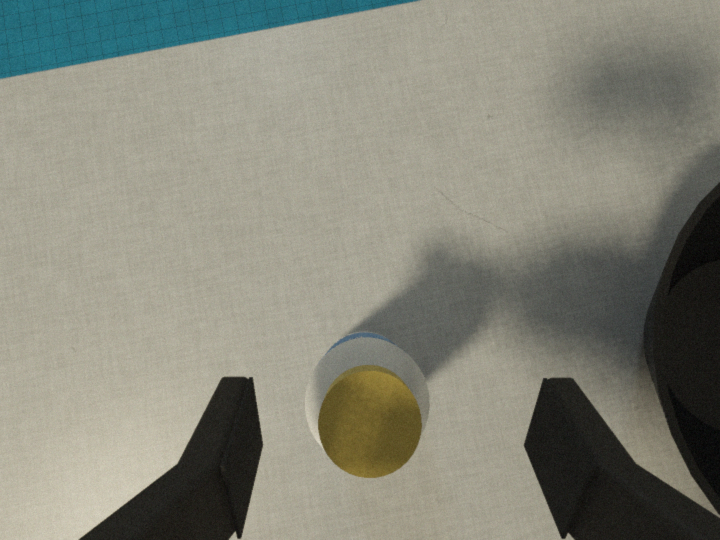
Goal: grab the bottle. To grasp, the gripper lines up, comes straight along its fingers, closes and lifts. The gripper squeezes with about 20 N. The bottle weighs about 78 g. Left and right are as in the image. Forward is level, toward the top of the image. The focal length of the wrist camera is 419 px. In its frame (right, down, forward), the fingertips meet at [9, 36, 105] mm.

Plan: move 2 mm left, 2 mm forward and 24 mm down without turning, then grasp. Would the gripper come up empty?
No.

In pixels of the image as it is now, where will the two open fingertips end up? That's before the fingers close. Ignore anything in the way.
[271, 386] and [493, 387]

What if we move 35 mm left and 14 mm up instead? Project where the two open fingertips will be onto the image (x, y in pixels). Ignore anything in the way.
[81, 427] and [397, 427]

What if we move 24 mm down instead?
[277, 393] and [499, 394]

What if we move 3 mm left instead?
[245, 412] and [519, 413]

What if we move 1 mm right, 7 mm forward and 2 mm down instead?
[264, 383] and [532, 384]

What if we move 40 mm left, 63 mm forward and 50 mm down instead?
[189, 214] and [368, 215]

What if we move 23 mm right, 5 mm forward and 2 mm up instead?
[352, 392] and [629, 392]

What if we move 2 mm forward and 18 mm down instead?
[272, 392] and [507, 393]
